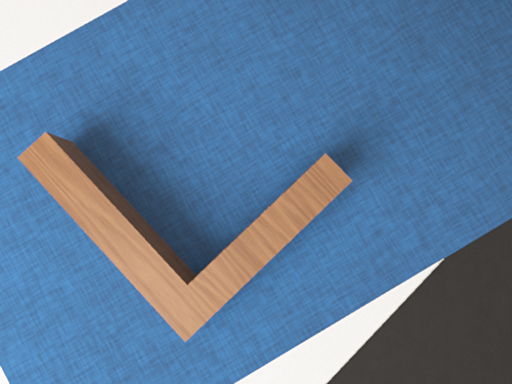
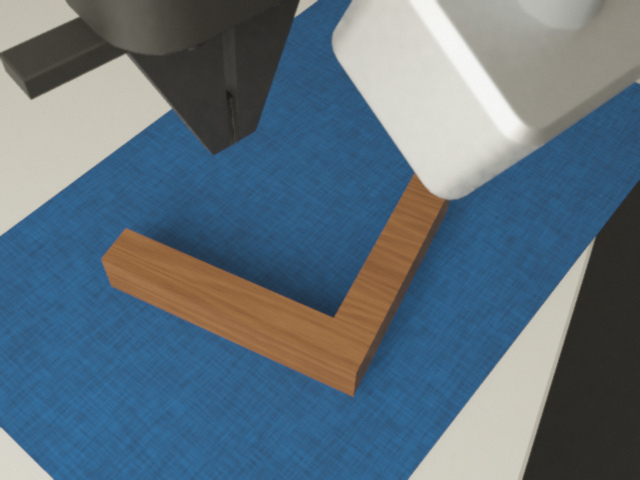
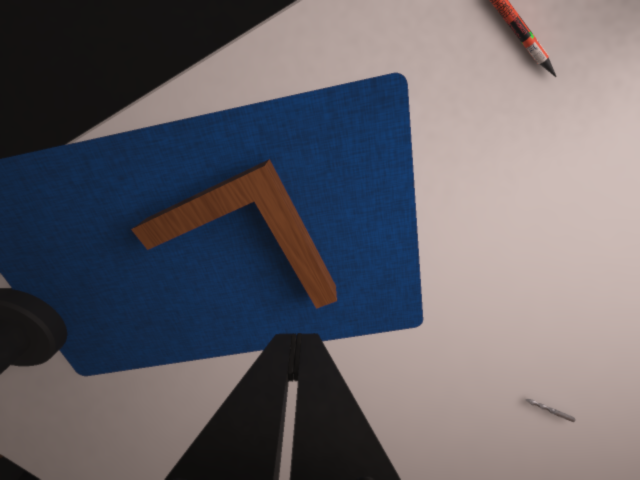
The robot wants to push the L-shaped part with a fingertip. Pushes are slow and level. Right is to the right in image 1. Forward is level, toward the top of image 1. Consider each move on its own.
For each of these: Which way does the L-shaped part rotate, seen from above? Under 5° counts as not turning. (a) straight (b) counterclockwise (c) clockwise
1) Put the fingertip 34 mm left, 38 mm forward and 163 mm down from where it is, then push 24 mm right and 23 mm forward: c
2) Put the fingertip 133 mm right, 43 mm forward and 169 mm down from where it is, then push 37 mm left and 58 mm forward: b
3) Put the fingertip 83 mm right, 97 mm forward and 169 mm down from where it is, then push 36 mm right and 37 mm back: c
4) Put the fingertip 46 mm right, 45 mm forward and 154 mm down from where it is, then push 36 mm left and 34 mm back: a
